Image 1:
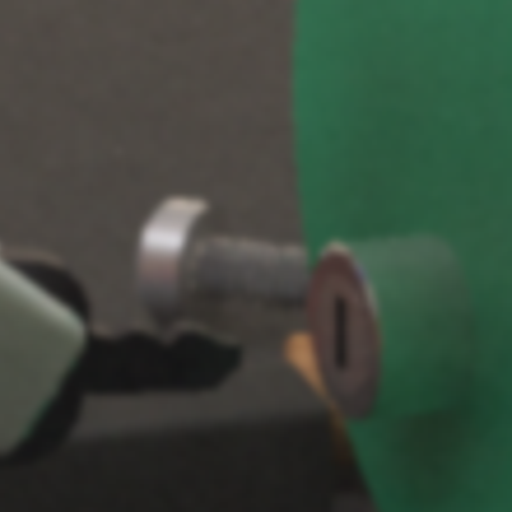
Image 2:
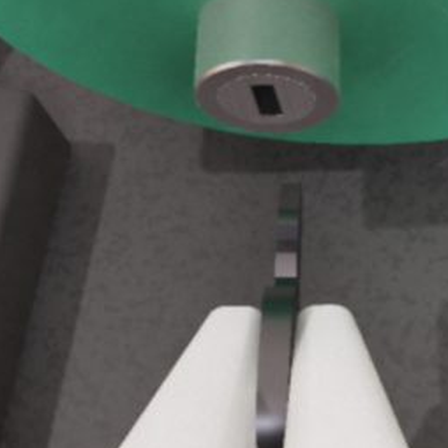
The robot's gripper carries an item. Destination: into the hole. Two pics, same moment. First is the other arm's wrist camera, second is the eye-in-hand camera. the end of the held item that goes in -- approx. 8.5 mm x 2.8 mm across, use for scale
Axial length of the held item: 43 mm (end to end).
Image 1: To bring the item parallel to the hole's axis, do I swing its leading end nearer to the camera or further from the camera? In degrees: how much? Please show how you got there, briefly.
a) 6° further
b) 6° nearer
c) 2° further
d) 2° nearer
If it were straight, the item would be seen about 70° from end-on
It's seen about 68° from end-on
Its tail end leans 70 - 68 = 2° nearer to the camera, so its leading end points further from the camera
So: d

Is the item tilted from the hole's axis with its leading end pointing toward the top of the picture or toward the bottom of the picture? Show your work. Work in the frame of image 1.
Leading end at [238, 352]
10 mm back along its center line: [155, 354]
If it were straight, that would be at [155, 362]
The difference has a component of 8.2 px toward the top of the picture
At about 8.79 px/mm, that's 8.2 / 8.79 = 0.9 mm
Its tail end leans asin(0.9 / 10) = 5° that way, so its leading end points toward the bottom of the picture
So: Down

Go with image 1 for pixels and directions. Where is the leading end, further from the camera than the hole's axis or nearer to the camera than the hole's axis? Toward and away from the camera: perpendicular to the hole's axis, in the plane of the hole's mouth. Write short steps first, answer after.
Image 1: leading end at [238, 352], hole at [341, 334]
Image 2: leading end at [291, 187], hole at [266, 100]
Let g be the gap along the axis, d the offset away from image 1's camera, and s the offset downward in image 1
s ≈ 0.5 mm
In image 1 it looks 12.1 mm out along the axis: 0.92 g + 0.38 d = 12.1
In image 2 it looks 4.0 mm across the axis (right is positive): -0.86 d + 0.51 s = 4.0
Solving: g = 15.0 mm, d = -4.4 mm
So: Nearer

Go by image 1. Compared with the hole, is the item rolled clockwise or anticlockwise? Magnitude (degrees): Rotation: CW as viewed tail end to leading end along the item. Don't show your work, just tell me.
Clockwise, 5°
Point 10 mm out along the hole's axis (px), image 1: [263, 344]
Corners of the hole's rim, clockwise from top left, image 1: [336, 293], [347, 301], [347, 374], [335, 365]
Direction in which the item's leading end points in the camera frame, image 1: [0.87, -0.03, 0.49]
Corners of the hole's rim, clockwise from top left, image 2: [249, 84], [273, 84], [283, 114], [261, 115]
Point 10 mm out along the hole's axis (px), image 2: [264, 160]
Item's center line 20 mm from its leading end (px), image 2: [285, 315]
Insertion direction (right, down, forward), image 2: [-0.01, -0.94, 0.35]
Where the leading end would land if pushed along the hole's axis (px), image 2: [294, 95]
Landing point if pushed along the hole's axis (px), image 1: [356, 336]
